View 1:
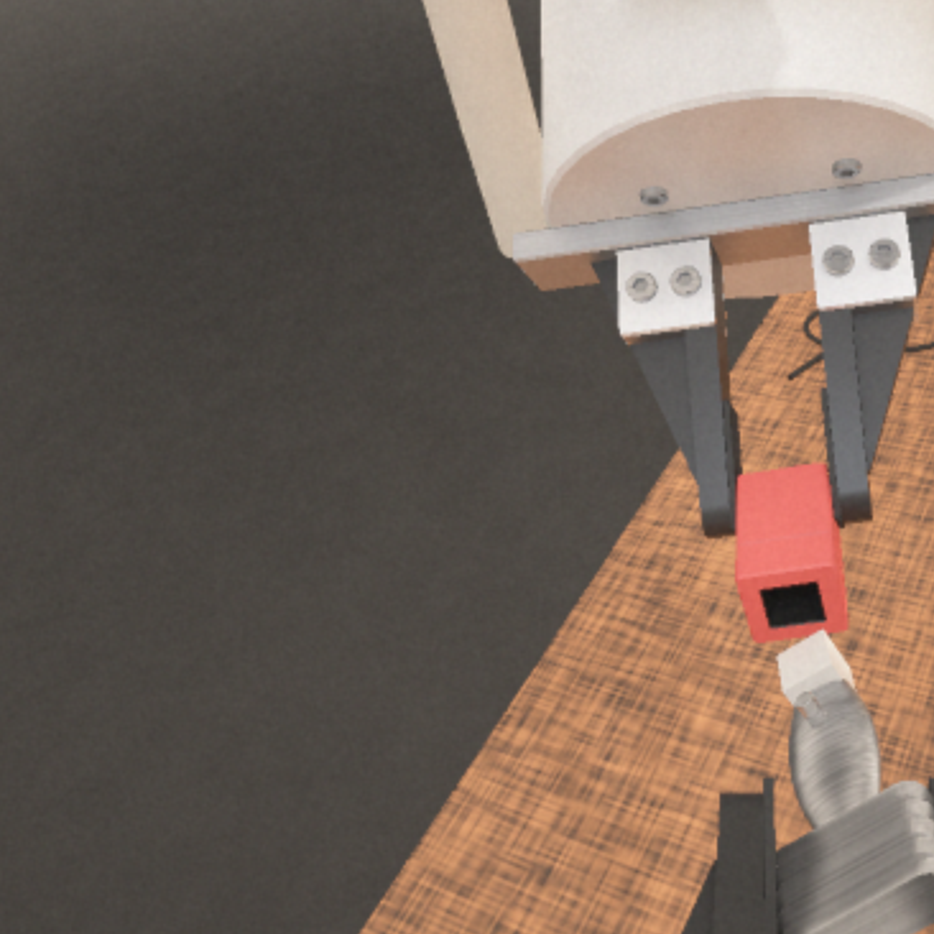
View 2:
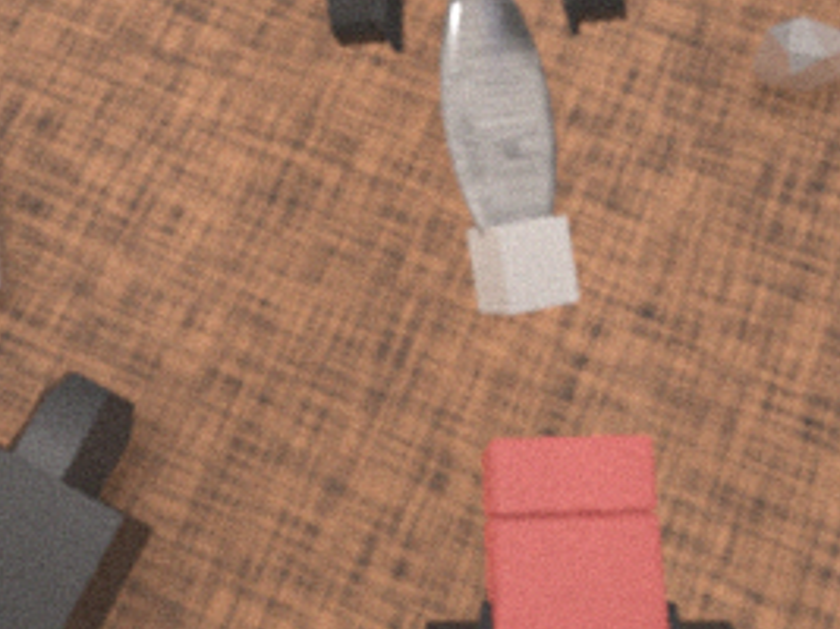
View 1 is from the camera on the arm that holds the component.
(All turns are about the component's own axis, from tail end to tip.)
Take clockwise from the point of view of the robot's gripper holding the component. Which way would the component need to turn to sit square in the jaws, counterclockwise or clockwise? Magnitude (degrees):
clockwise, 32°

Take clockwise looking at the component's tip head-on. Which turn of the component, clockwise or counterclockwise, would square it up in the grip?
counterclockwise

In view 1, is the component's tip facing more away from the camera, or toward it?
away

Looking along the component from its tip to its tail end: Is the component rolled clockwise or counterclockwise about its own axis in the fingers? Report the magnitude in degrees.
clockwise, 32°

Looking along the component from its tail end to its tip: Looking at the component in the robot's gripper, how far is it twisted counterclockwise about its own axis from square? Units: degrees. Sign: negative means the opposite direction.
32
